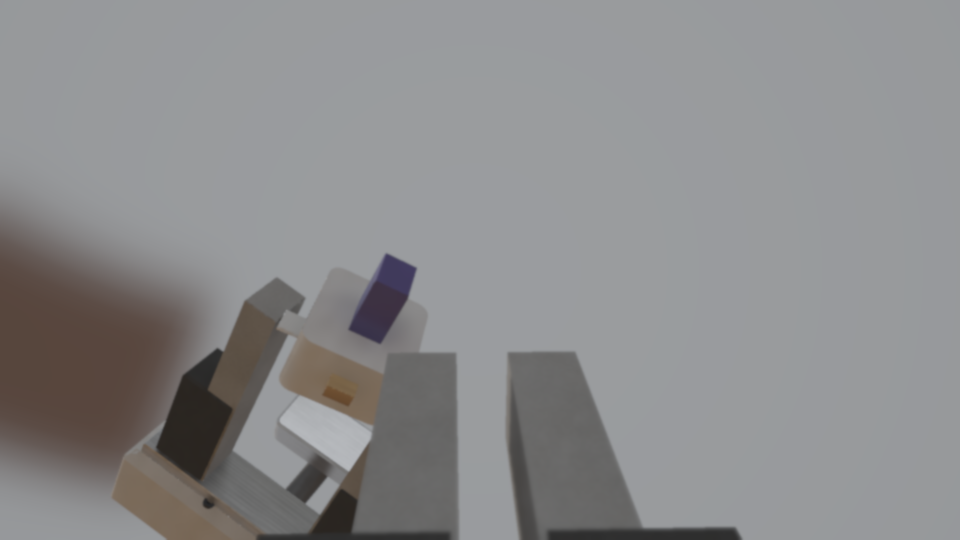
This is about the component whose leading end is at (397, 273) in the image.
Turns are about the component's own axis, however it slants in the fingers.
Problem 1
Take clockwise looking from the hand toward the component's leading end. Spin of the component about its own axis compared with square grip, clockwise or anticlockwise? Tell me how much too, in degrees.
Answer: 17° clockwise
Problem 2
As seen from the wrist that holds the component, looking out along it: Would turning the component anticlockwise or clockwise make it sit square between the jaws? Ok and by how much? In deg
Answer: 17° anticlockwise
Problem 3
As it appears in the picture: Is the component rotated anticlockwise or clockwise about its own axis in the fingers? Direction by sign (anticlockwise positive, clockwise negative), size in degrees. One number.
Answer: +17
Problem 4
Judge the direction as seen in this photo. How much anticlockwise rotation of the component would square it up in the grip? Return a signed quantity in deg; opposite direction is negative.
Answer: -17
